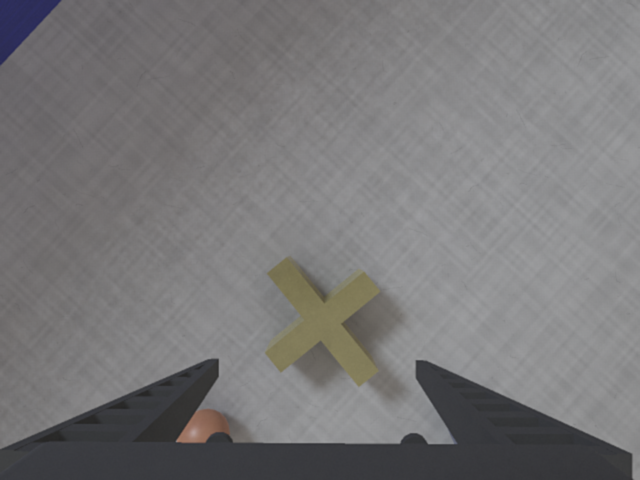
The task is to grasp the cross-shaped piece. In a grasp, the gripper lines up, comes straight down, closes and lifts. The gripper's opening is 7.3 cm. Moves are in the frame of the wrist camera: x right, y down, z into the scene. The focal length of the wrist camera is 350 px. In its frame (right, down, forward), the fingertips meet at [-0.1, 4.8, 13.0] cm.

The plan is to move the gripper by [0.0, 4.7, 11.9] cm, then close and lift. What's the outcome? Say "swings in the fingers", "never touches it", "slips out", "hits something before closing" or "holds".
hits something before closing

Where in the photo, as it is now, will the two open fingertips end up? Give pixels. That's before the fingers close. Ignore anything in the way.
[267, 372] and [370, 373]

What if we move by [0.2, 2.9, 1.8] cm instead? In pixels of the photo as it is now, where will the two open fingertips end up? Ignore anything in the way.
[237, 420] and [409, 421]

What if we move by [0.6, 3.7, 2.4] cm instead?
[249, 432] and [415, 433]

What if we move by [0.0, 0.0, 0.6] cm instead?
[223, 362] and [411, 363]

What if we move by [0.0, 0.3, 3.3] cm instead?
[239, 347] and [396, 348]

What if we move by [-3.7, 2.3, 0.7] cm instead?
[128, 419] and [315, 421]

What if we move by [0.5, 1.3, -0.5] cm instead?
[229, 409] and [433, 411]

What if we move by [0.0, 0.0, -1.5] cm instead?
[206, 384] and [427, 385]
